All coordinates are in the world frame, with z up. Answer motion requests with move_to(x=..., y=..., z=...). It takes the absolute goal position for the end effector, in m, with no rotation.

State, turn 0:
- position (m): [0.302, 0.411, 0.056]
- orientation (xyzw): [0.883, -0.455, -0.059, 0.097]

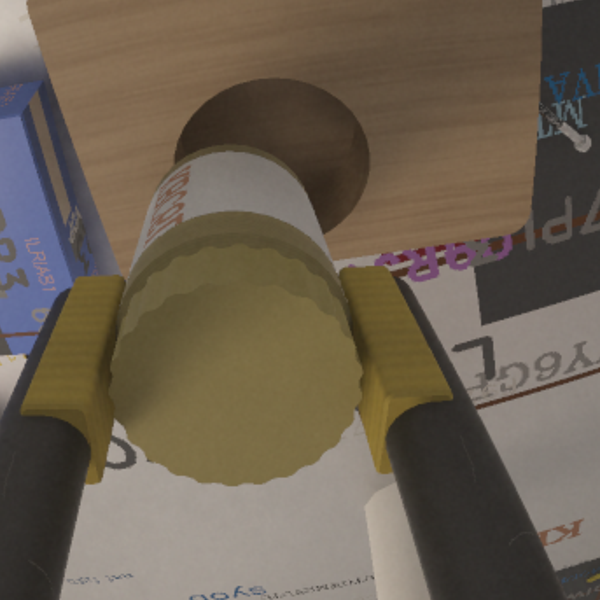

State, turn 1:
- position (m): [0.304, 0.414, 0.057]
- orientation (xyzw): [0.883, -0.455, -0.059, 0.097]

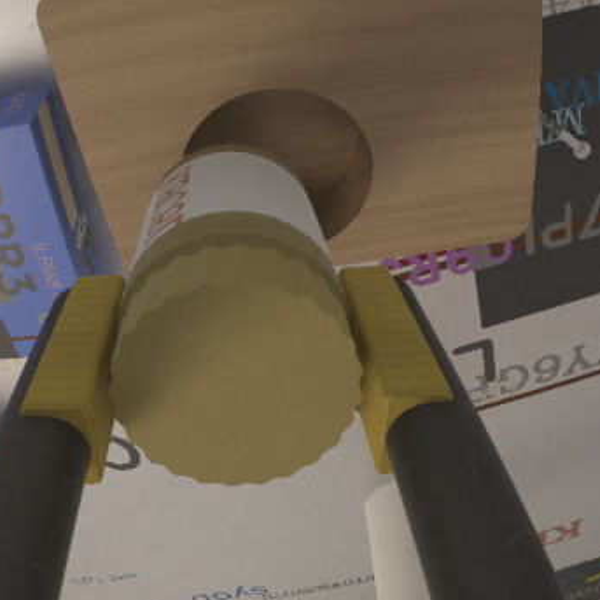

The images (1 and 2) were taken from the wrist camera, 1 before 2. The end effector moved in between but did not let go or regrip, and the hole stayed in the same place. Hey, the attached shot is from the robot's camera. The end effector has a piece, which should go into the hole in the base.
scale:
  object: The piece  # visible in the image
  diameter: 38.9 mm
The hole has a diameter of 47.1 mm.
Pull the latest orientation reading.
[0.883, -0.455, -0.059, 0.097]

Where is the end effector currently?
[0.304, 0.414, 0.057]

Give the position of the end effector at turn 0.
[0.302, 0.411, 0.056]

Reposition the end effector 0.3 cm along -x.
move_to(x=0.301, y=0.414, z=0.057)
